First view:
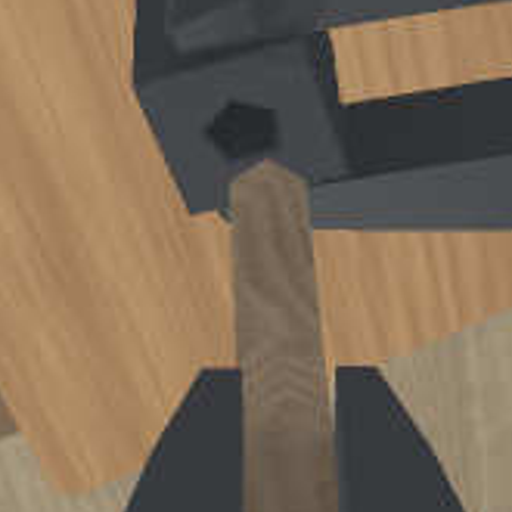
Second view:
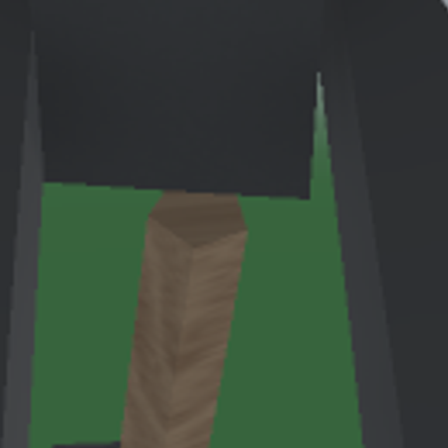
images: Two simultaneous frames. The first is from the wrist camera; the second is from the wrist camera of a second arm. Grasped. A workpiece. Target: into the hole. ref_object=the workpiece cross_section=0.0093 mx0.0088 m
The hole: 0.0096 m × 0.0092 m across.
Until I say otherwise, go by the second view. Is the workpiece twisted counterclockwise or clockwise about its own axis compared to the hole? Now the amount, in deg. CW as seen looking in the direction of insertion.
17° clockwise

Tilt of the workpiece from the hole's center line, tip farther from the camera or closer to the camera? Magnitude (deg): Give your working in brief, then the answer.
Tip at [199, 211]
30 mm back along its center line: [169, 412]
If it were straight, that would be at [197, 409]
The difference has a component of 4.0 px closer to the camera
At about 7.46 px/mm, that's 4.0 / 7.46 = 0.5 mm
Its back end leans asin(0.5 / 30) = 1° that way, so its tip points farther from the camera
So: 1° farther

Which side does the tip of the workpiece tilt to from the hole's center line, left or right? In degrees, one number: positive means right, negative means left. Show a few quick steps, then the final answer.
Tip at [199, 211]
30 mm back along its center line: [169, 412]
If it were straight, that would be at [197, 409]
The difference has a component of 27.6 px left
At about 9.56 px/mm, that's 27.6 / 9.56 = 2.9 mm
Its back end leans asin(2.9 / 30) = 6° that way, so its tip points right
So: +6

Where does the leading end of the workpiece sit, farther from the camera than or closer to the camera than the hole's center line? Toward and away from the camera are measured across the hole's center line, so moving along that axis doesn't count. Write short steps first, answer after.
The second view: tip at [199, 211], hole at [186, 107]
The first view: tip at [267, 191], hole at [243, 132]
Let g be the gap along the axis, d the offset away from the second view's camera, and s the offset to the right in the second view
s ≈ 1.2 mm
In the second view it looks 9.7 mm out along the axis: 0.74 g - 0.67 d = 9.7
In the first view it looks 2.5 mm across the axis (right is positive): -0.98 d + 0.18 s = 2.5
Solving: g = 11.0 mm, d = -2.3 mm
So: closer

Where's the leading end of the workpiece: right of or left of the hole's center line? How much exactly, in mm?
1.2 mm right
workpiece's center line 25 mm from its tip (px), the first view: [276, 320]
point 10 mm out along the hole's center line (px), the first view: [246, 182]
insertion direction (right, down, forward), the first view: [-0.07, -0.70, 0.71]
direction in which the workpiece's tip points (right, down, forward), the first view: [-0.07, -0.63, 0.77]
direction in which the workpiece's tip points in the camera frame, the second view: [0.11, -0.82, -0.56]
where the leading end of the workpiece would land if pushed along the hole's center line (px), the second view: [200, 125]
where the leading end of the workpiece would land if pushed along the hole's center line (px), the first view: [263, 136]

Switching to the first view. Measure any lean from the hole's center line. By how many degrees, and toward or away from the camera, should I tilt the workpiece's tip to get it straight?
6 degrees, toward the camera.

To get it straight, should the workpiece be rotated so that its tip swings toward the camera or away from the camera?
Toward the camera

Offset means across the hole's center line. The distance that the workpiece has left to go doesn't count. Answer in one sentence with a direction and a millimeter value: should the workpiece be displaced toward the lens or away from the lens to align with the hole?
It should be displaced 0.8 mm toward the lens.

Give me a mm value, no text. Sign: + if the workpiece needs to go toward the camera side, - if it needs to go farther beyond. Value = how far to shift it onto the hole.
0.8
